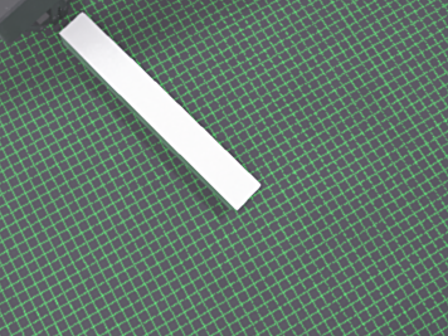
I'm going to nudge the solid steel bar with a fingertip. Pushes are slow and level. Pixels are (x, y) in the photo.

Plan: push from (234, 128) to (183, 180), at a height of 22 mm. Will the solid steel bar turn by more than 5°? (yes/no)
yes
